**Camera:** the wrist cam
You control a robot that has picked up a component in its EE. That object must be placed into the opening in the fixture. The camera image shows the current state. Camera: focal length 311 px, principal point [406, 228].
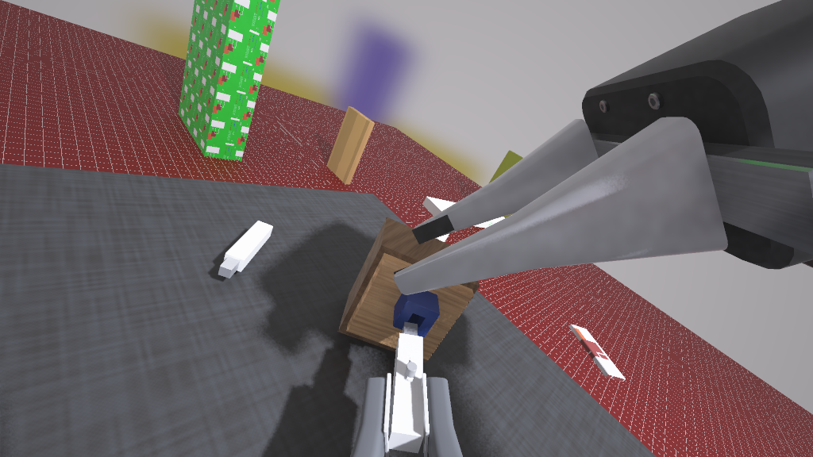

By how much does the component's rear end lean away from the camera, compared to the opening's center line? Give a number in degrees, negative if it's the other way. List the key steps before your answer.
If it were straight, the component would be seen about 43° from end-on
It's seen about 42° from end-on
Its rear end leans 43 - 42 = 1° closer to the camera, so its tip points farther from the camera
=> -1

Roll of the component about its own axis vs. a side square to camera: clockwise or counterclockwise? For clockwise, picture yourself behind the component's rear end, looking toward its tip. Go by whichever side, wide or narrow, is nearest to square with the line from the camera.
clockwise

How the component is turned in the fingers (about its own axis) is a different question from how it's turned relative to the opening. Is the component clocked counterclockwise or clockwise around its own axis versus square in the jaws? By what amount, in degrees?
11° clockwise

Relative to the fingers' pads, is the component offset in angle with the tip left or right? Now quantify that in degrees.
2° right

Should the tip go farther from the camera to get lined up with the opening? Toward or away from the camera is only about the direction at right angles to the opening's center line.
no

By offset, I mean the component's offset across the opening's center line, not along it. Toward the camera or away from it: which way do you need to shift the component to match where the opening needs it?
Toward

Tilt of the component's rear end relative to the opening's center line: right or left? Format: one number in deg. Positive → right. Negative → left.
-1
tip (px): [409, 327]
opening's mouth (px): [416, 320]
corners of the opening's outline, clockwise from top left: [412, 313], [425, 317], [419, 327], [406, 322]
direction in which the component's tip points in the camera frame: [0.04, -0.41, 0.91]
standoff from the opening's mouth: 1.4 mm
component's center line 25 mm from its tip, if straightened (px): [409, 373]
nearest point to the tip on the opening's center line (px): [416, 322]
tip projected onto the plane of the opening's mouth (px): [409, 325]
